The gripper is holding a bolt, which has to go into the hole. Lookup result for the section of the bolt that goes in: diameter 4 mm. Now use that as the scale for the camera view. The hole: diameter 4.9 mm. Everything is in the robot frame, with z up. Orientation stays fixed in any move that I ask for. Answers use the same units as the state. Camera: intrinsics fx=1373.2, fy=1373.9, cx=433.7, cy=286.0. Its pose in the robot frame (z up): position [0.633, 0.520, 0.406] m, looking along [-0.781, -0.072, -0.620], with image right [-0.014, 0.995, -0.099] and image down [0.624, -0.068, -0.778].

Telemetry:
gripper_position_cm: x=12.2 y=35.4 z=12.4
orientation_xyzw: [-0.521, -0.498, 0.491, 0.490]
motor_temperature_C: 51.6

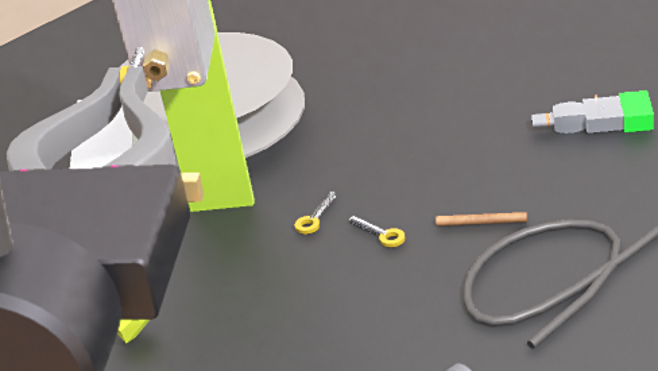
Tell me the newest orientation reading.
[-0.521, -0.498, 0.491, 0.490]
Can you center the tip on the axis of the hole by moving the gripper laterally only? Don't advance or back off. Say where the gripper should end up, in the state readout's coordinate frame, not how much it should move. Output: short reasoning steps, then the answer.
Now at x=12.2 y=35.4 z=12.4
Move by x=0.0 y=0.4 z=-1.1
x: 12.2 + 0.0 = 12.2
y: 35.4 + 0.4 = 35.8
z: 12.4 - 1.1 = 11.3
Answer: x=12.2 y=35.8 z=11.3
